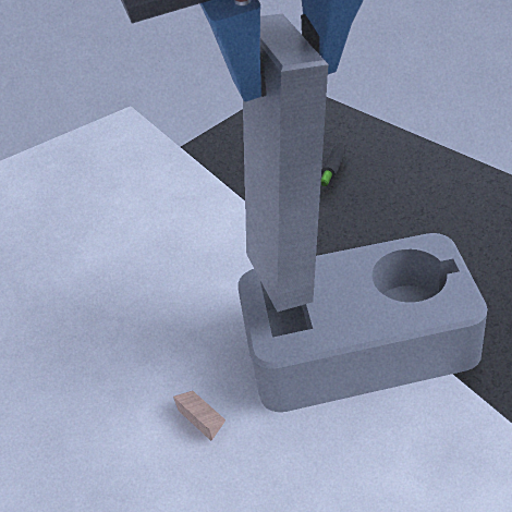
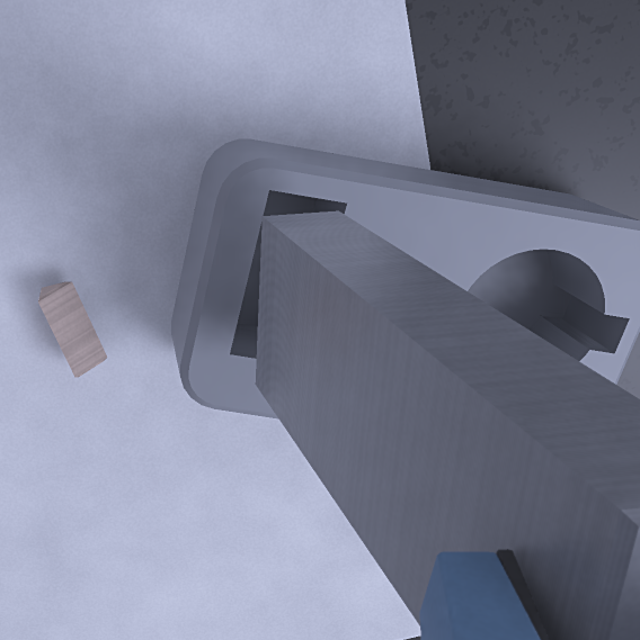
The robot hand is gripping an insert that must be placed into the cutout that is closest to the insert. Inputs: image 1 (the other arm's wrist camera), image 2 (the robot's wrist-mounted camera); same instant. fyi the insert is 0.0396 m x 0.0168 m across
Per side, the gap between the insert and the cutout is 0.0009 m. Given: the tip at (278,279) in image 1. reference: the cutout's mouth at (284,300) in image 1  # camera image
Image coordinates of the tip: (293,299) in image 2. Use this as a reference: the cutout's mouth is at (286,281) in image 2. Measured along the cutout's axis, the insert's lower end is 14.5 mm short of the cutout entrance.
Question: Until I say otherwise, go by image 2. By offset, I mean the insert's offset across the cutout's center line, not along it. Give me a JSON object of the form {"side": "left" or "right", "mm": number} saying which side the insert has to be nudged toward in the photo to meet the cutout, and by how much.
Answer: {"side": "right", "mm": 1.2}

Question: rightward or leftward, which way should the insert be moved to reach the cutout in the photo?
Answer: rightward
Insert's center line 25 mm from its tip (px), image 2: (334,340)
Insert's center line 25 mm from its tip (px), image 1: (279,237)
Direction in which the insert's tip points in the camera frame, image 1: [-0.08, 0.73, 0.68]

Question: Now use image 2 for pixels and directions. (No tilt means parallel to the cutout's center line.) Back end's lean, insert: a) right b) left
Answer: a

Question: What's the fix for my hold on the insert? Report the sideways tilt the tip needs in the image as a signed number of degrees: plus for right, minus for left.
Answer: 7°
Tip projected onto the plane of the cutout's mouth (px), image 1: (282,301)
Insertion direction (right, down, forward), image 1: [0.05, 0.71, 0.70]
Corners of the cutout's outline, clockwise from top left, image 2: (269,189), (347,203), (302,365), (229,354)

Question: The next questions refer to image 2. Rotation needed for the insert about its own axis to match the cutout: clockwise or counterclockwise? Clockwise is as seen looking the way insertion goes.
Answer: Clockwise

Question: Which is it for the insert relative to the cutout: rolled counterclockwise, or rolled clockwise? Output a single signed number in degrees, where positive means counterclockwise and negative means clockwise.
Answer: 12
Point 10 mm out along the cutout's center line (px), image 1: (282,285)

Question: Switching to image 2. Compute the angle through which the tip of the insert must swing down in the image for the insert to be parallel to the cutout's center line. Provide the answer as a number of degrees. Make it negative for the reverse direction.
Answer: 1

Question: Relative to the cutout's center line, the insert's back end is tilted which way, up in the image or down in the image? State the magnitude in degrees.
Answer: 1° down
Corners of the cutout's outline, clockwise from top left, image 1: (258,274), (296,266), (312,328), (272,337)
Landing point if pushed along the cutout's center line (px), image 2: (281,280)
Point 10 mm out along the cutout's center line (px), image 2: (294,294)

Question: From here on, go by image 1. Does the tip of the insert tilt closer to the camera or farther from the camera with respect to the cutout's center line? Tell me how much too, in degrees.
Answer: 0°
